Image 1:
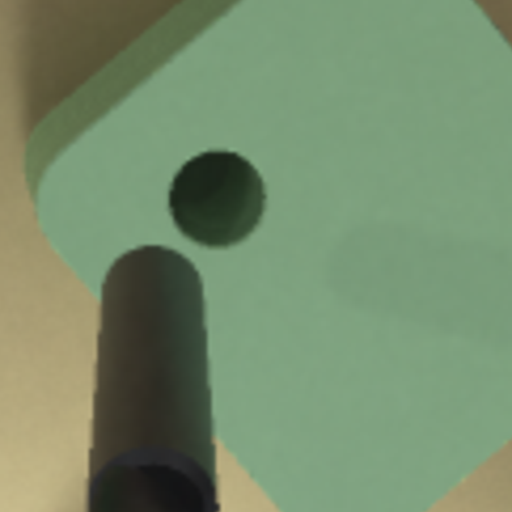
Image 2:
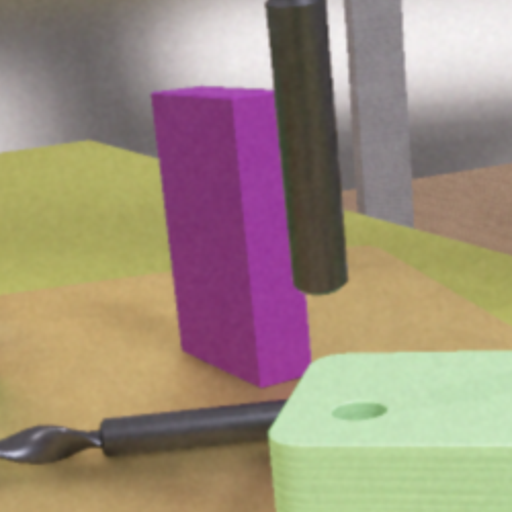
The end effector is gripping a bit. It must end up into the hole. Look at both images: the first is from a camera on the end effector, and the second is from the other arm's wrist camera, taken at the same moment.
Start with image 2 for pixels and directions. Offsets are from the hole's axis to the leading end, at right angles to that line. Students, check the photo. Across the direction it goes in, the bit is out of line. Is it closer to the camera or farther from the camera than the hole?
Closer

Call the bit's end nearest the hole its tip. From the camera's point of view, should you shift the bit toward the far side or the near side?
The far side

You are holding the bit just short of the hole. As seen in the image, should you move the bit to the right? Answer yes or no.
Yes

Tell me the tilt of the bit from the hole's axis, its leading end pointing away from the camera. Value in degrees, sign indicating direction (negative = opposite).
9
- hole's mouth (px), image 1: [218, 198]
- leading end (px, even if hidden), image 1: [152, 291]
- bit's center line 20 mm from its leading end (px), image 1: [152, 362]
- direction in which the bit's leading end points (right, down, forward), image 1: [0.00, -0.23, 0.97]
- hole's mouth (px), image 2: [359, 409]
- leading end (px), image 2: [321, 286]
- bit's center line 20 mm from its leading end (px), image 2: [311, 182]
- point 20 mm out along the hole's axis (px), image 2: [352, 313]
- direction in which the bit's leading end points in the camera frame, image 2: [0.09, 0.88, 0.46]
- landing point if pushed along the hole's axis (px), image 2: [332, 430]
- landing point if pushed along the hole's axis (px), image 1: [125, 239]
